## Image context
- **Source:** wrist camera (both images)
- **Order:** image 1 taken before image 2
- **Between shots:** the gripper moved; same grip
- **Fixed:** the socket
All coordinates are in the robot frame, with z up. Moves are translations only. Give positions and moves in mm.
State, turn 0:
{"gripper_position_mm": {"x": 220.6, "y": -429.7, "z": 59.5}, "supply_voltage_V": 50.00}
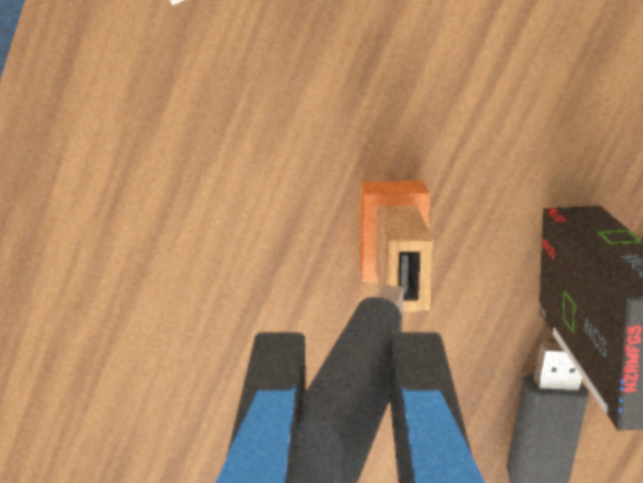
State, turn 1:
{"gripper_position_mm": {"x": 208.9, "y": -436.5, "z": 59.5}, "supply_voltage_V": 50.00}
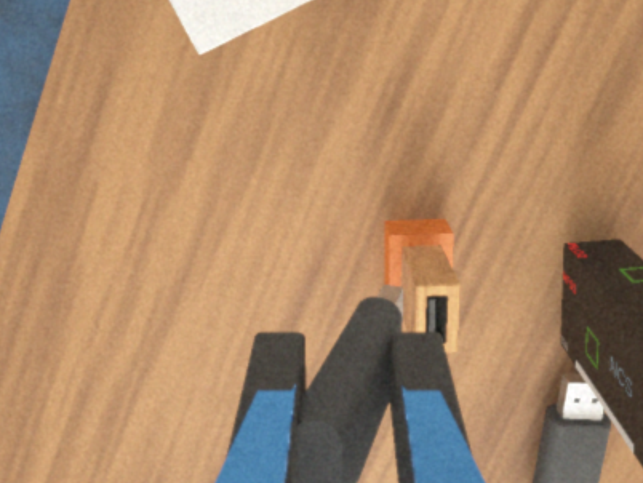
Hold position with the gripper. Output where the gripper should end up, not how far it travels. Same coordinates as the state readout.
{"x": 208.9, "y": -436.5, "z": 59.5}

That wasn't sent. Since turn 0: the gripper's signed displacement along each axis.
{"x": -11.7, "y": -6.8, "z": 0.0}
